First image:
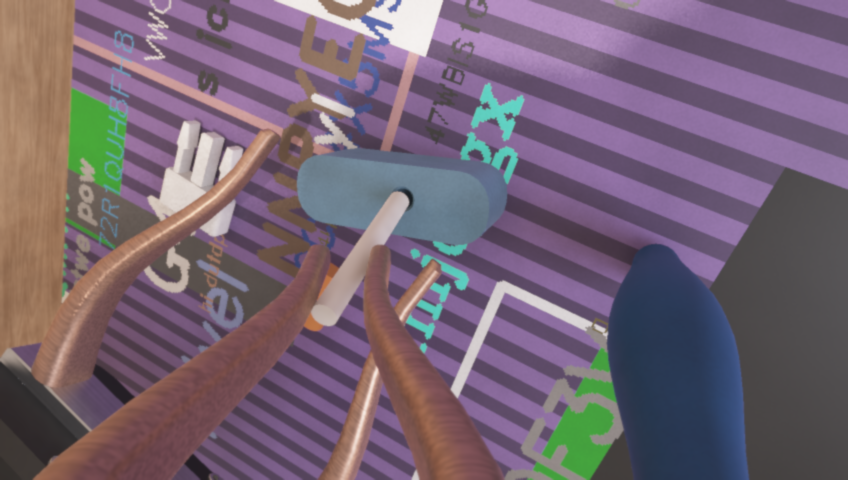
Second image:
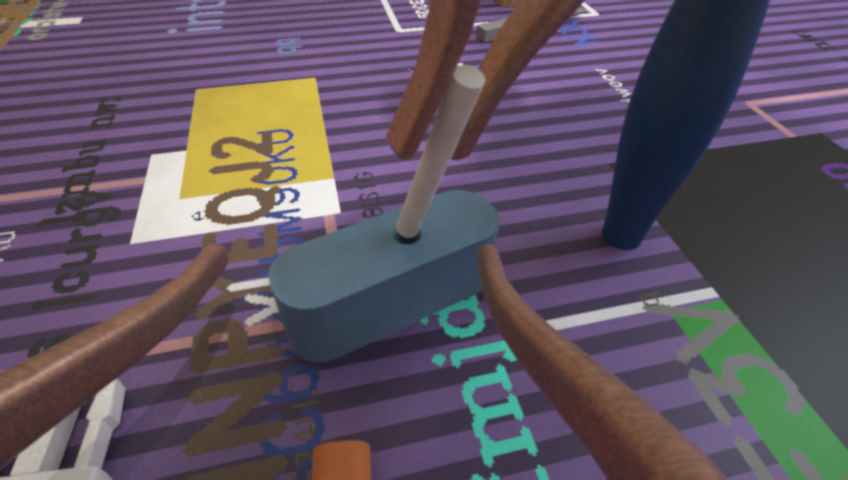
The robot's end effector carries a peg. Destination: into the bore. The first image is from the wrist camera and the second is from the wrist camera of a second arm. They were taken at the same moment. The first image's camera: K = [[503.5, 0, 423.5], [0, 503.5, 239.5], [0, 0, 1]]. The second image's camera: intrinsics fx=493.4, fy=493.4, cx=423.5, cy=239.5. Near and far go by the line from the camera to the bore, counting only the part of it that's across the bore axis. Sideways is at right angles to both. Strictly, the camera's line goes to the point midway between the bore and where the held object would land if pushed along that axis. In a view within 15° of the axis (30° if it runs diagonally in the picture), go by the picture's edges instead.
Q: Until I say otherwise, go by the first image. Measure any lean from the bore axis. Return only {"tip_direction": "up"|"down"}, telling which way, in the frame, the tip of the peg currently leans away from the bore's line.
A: {"tip_direction": "up"}
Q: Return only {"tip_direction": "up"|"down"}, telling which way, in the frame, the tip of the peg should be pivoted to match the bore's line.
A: {"tip_direction": "down"}
